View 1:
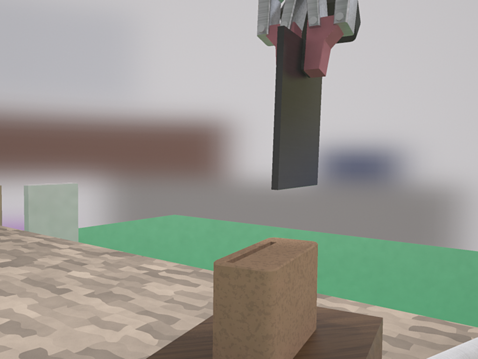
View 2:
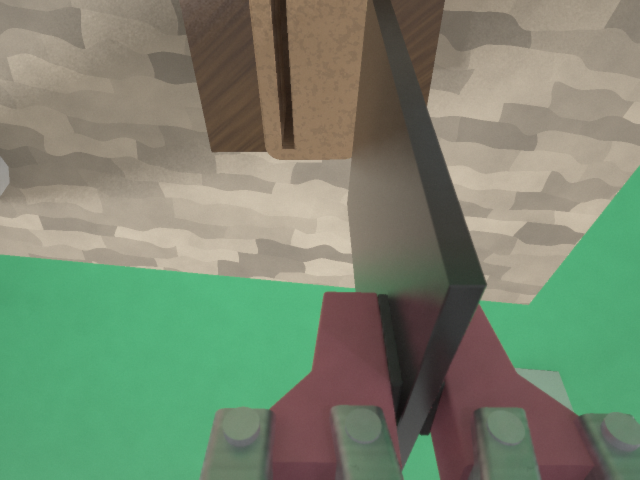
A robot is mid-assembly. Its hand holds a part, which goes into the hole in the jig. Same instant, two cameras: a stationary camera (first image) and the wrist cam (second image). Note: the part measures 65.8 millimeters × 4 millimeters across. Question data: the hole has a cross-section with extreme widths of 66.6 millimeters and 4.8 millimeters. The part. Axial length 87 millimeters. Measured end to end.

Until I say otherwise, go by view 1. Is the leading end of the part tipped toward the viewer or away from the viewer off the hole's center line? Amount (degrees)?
0°
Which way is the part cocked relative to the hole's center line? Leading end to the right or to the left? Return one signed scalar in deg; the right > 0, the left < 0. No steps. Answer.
-1
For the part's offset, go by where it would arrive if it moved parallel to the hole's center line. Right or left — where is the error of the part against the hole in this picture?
Right
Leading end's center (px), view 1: (296, 187)
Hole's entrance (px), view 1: (253, 250)
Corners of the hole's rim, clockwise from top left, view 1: (224, 261), (270, 241), (276, 241), (232, 262)
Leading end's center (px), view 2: (363, 114)
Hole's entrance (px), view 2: (282, 70)
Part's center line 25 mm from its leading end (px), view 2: (372, 170)
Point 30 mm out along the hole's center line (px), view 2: (277, 117)
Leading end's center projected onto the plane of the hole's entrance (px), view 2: (355, 49)
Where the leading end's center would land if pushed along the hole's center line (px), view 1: (295, 252)
